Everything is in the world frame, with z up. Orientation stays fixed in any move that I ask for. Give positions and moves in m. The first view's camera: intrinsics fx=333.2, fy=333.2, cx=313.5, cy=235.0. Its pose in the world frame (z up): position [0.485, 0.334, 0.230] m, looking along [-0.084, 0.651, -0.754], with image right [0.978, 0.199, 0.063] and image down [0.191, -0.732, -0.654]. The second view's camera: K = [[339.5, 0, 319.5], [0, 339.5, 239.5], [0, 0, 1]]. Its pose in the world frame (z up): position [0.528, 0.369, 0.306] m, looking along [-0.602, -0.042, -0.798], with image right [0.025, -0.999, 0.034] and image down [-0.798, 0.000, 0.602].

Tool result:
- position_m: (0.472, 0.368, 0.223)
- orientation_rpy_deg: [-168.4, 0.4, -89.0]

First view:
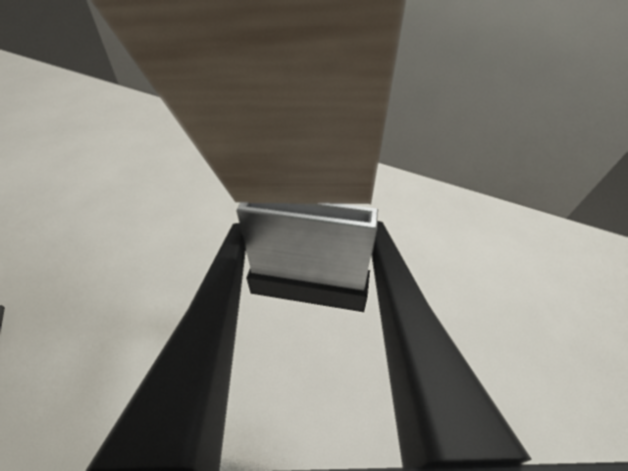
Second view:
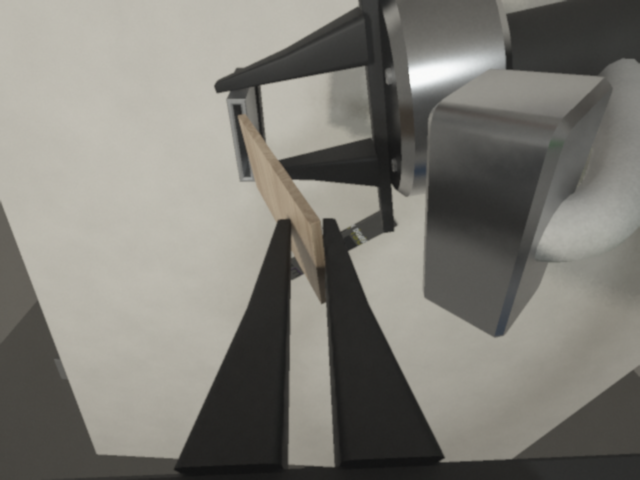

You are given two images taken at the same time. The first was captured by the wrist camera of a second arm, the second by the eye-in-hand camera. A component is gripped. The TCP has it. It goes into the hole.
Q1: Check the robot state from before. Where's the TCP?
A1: (0.472, 0.368, 0.223)
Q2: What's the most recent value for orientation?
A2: [-168.4, 0.4, -89.0]
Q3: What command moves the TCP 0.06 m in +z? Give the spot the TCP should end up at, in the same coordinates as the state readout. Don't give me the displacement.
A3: (0.472, 0.368, 0.283)
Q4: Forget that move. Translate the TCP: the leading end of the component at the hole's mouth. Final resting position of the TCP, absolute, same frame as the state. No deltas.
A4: (0.473, 0.373, 0.215)
